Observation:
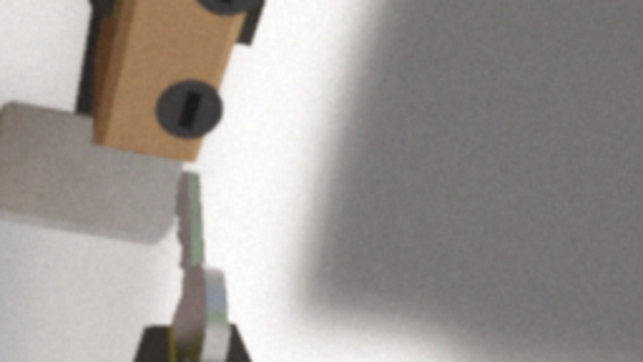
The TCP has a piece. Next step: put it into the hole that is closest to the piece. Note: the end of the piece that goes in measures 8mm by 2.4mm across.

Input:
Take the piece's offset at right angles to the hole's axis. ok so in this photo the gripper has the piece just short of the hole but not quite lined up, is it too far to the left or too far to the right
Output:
too far to the left
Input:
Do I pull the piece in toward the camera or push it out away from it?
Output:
Push it out away from the camera, 4 mm.
